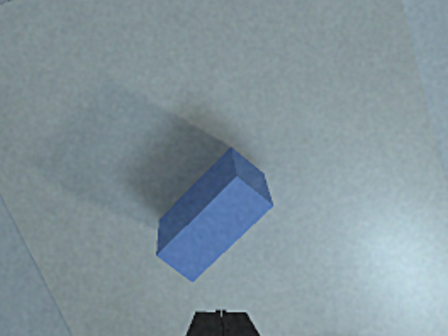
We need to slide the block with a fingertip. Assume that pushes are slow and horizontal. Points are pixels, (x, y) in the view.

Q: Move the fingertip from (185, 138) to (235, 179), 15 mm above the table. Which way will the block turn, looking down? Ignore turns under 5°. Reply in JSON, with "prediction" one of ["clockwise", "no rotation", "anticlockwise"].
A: {"prediction": "clockwise"}
